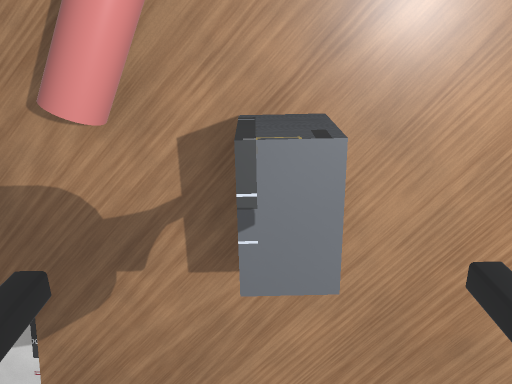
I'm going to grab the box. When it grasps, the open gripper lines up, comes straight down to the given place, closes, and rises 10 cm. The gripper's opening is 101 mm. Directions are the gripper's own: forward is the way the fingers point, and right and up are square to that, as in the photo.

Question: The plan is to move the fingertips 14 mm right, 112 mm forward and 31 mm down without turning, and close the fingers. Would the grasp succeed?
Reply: Yes.

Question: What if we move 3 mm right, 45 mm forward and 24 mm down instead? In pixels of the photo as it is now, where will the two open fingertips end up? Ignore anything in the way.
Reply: (126, 273) and (406, 268)

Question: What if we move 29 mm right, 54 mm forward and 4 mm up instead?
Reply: (195, 189) and (478, 183)
